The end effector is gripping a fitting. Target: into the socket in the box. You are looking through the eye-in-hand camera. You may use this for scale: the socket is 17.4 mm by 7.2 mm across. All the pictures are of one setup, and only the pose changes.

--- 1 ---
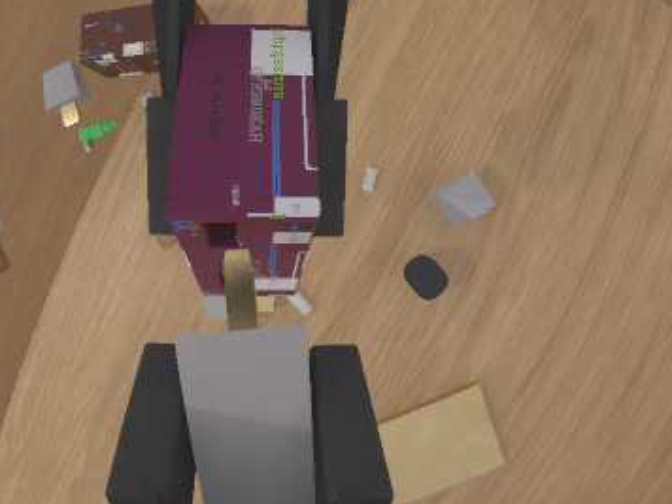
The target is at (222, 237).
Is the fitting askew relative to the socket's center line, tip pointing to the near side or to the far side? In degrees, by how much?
0°
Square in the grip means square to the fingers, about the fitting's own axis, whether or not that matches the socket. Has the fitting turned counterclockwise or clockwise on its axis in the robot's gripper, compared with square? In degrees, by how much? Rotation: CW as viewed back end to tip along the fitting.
2° counterclockwise

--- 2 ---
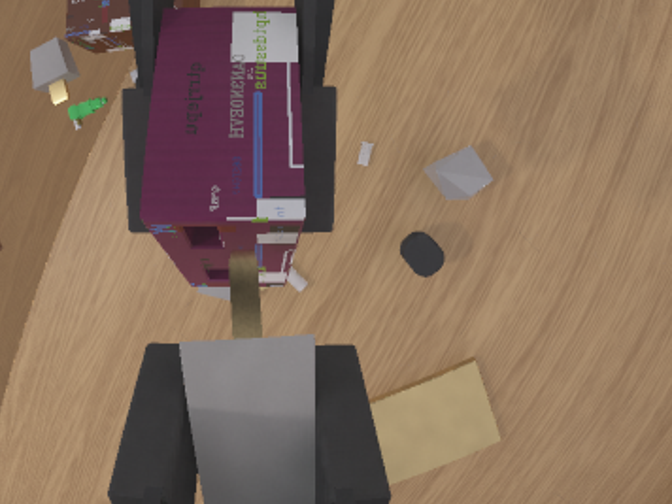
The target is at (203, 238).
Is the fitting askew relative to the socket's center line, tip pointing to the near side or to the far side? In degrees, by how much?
1° to the near side
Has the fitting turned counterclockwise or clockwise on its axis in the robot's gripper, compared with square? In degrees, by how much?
0°

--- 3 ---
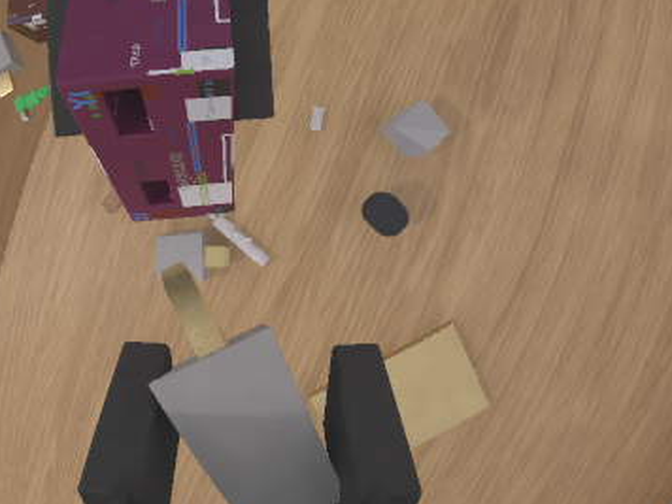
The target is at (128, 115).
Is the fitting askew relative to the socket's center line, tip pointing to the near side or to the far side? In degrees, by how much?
4° to the near side
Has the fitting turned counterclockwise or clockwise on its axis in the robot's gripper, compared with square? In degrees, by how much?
3° clockwise

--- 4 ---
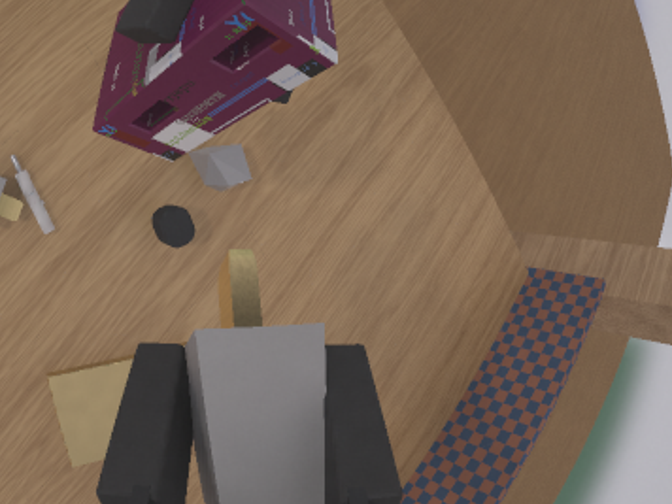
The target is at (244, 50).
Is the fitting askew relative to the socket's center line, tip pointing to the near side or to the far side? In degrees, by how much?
1° to the far side
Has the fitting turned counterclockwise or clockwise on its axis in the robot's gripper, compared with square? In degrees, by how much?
13° clockwise

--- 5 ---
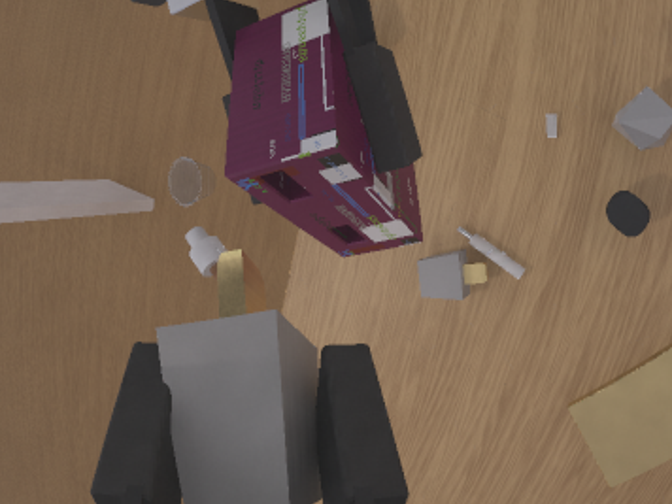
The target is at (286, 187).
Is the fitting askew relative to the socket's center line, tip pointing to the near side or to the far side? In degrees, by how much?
5° to the far side
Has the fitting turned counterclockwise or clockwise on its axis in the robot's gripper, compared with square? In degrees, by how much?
18° counterclockwise
